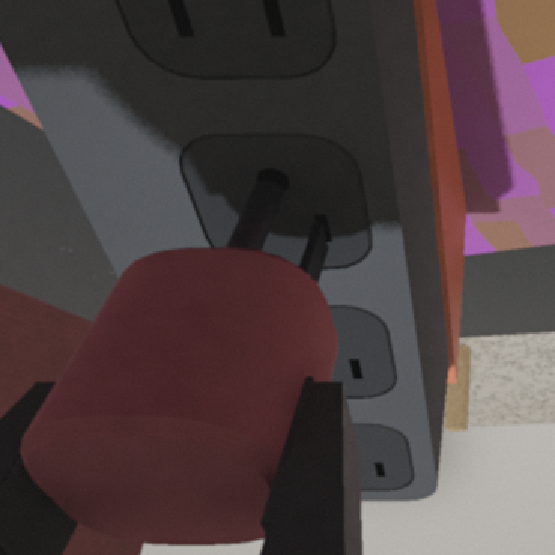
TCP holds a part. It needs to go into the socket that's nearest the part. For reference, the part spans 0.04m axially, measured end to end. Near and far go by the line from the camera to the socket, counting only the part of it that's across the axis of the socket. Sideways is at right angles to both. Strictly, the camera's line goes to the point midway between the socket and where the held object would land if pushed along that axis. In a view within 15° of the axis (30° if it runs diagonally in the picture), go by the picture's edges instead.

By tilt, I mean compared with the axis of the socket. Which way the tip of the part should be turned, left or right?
It should be turned to the right.

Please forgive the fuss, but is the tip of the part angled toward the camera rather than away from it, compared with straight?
Yes

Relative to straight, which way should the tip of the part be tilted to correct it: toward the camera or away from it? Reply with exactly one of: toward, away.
away

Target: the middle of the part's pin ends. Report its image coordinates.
(277, 214)

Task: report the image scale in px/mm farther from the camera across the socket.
4.2

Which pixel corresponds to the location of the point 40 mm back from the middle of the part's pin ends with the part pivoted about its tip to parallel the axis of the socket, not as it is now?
(155, 489)

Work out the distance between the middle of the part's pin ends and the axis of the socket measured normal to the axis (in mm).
0 mm
